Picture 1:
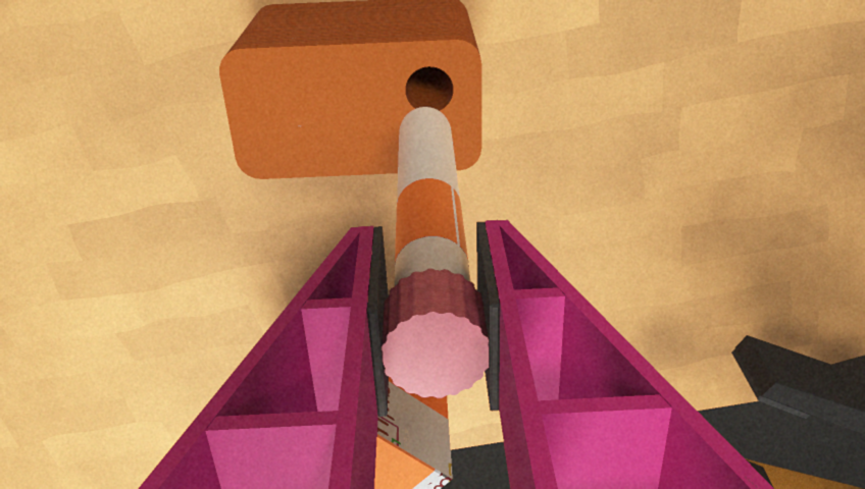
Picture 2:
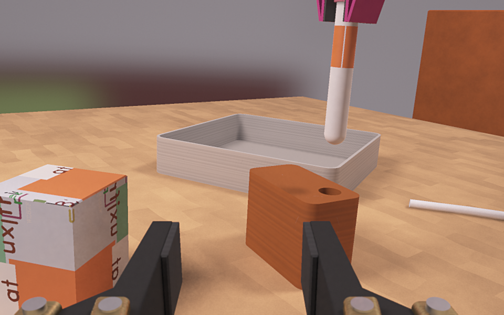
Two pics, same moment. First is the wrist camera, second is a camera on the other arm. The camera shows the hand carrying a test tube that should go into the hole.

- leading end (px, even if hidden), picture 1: [424, 124]
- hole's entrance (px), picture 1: [429, 90]
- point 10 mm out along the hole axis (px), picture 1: [430, 103]
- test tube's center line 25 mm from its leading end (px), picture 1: [427, 169]
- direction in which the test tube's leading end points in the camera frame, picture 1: [-0.03, -0.51, 0.86]
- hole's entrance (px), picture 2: [329, 191]
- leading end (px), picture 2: [334, 144]
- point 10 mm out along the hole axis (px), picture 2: [331, 174]
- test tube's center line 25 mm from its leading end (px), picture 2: [338, 98]
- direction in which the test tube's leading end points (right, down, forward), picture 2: [-0.05, 0.96, 0.26]
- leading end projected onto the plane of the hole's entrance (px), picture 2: [329, 190]
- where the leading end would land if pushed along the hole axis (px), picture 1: [422, 86]
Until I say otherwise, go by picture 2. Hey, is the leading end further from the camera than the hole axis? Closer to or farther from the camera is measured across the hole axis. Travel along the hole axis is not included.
yes
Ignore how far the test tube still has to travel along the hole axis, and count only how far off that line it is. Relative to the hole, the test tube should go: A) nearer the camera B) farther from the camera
A
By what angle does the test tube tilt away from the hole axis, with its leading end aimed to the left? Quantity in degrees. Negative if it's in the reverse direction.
0
